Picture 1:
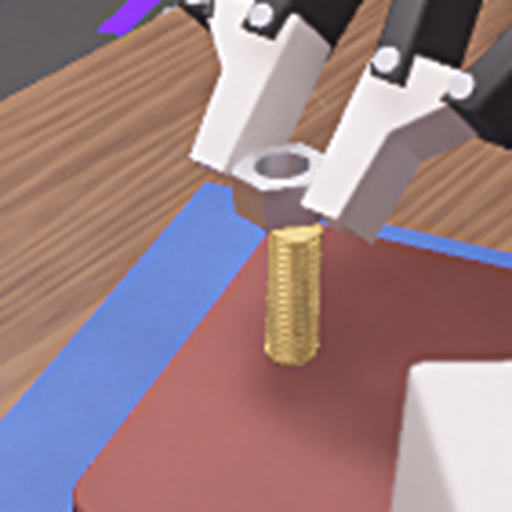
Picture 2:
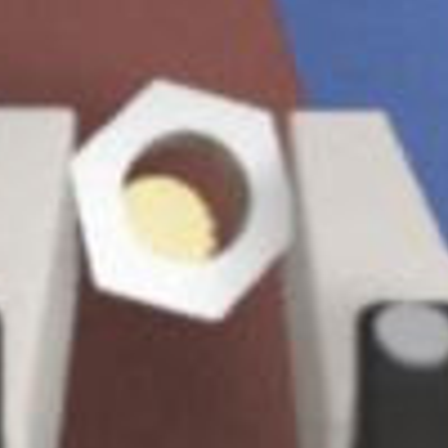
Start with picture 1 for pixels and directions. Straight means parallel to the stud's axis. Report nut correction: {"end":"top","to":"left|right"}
{"end":"top","to":"right"}
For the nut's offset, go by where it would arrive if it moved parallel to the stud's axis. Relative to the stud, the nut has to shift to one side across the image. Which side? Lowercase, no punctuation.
right
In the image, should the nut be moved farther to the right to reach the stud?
Yes
